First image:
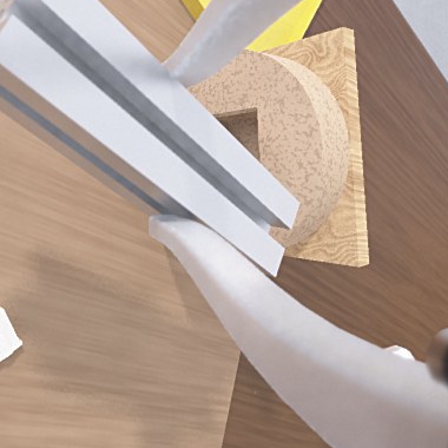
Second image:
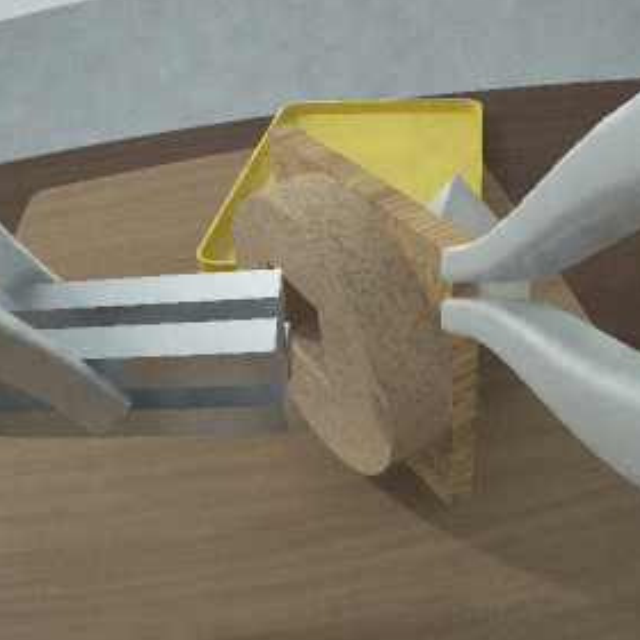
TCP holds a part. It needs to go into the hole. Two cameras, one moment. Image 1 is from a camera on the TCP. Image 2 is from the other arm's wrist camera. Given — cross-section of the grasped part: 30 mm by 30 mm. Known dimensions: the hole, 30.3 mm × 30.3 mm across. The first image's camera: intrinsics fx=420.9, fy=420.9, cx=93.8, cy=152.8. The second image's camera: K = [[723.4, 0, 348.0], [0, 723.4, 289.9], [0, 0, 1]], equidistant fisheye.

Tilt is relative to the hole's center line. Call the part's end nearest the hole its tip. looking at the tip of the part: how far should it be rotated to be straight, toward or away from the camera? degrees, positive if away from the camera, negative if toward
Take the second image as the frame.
+23°

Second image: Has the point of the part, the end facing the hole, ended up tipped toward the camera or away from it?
Toward the camera

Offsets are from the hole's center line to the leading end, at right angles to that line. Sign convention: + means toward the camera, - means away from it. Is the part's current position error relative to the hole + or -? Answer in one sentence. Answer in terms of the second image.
The error is +.

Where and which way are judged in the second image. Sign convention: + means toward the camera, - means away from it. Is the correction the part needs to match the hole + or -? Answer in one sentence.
The correction is -.

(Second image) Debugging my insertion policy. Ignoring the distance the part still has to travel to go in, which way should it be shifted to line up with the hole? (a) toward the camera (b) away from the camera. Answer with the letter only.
b

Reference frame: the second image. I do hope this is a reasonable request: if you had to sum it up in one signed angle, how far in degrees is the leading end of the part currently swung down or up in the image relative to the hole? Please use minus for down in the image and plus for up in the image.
-23°

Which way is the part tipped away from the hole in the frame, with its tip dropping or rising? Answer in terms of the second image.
dropping
